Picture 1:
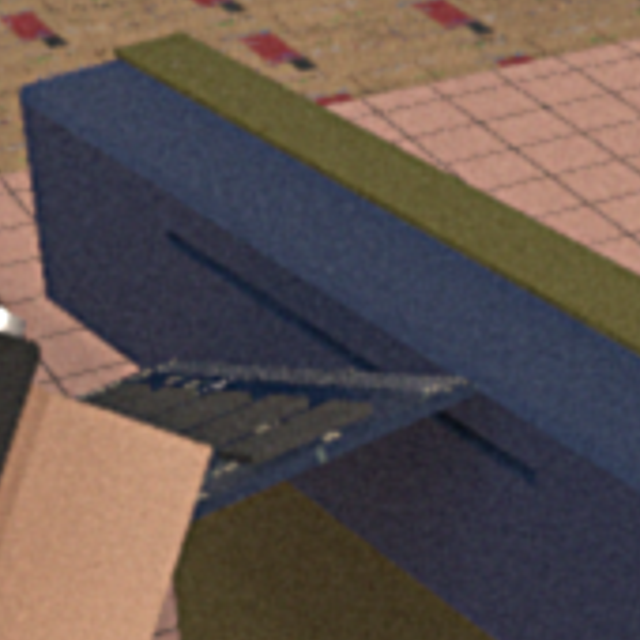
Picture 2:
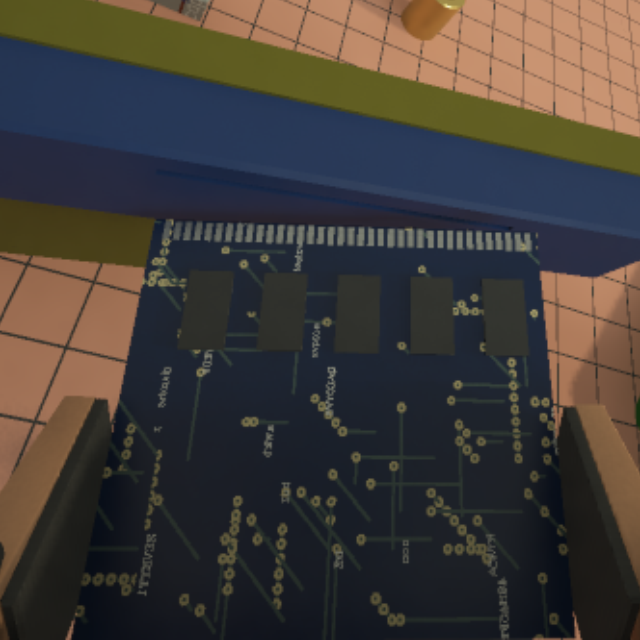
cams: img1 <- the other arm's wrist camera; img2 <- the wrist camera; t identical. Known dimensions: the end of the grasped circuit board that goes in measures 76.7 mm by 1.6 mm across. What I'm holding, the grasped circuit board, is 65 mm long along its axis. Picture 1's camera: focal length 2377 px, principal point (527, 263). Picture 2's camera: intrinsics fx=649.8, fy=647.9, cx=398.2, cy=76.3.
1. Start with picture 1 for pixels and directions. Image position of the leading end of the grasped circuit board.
(304, 374)

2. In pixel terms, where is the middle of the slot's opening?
(332, 345)

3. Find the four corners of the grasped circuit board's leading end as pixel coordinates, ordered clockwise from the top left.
(172, 359), (465, 377), (470, 392), (176, 371)

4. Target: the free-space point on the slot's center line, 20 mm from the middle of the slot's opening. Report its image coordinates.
(180, 400)

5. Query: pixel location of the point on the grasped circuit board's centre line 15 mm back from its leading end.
(190, 422)

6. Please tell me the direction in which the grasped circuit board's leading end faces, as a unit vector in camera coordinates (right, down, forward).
[0.80, -0.34, 0.50]

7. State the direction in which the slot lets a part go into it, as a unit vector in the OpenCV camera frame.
[0.80, -0.28, 0.53]

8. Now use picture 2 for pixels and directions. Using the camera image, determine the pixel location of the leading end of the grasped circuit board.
(349, 226)

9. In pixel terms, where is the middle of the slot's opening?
(353, 203)

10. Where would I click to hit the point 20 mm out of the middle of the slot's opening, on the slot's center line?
(351, 304)

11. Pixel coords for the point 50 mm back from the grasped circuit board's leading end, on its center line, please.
(335, 524)

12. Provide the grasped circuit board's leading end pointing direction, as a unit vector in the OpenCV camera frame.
[0.01, -0.87, 0.50]

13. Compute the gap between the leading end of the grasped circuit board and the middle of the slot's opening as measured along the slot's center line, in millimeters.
4.1 mm

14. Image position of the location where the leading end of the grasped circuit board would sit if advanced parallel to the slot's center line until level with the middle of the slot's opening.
(349, 207)

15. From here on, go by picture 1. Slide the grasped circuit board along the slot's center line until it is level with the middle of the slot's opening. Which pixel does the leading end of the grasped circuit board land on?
(334, 363)

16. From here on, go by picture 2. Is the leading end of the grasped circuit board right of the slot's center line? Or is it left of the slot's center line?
Left

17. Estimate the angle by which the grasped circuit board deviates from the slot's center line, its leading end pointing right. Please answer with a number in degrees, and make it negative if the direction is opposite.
1

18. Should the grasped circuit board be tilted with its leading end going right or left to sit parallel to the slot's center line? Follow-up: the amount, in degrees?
Left, 1°

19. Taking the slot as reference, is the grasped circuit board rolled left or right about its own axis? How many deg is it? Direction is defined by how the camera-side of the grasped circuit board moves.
Left, 22°

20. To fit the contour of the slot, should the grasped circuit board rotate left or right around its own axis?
Right

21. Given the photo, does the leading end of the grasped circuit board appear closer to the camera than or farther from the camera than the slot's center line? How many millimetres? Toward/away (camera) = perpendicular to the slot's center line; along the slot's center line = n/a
Farther, 2.1 mm

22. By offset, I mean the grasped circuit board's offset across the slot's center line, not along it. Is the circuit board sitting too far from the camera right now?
Yes

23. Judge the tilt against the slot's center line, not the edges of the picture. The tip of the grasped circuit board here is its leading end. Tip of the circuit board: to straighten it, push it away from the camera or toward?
Away

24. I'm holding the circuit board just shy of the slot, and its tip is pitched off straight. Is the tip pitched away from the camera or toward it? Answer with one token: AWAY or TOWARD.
TOWARD
